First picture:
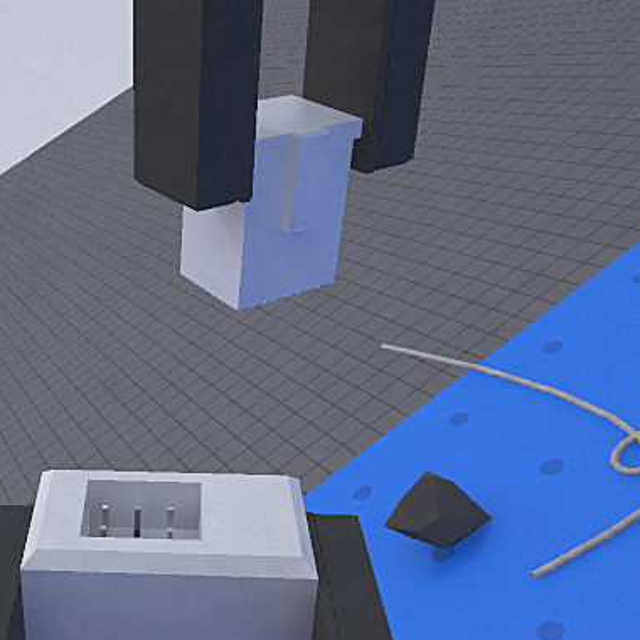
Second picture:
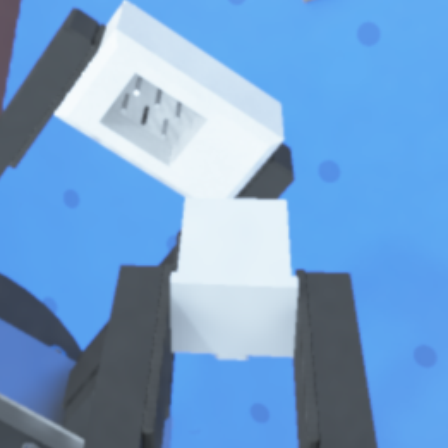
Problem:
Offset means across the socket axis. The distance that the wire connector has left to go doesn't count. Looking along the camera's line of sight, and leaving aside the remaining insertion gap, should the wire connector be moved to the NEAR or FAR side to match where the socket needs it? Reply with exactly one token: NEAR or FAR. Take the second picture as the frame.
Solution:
NEAR

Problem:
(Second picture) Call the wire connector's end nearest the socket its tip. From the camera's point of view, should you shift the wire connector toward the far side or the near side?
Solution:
The near side

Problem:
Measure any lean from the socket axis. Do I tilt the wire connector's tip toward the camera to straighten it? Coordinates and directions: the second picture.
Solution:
No.

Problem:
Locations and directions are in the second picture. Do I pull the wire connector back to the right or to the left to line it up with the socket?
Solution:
left

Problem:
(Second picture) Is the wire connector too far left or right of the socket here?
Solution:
right

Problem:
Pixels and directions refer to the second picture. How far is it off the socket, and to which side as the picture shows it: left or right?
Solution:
14 mm to the right

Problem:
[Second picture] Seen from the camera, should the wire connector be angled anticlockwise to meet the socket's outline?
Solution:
No
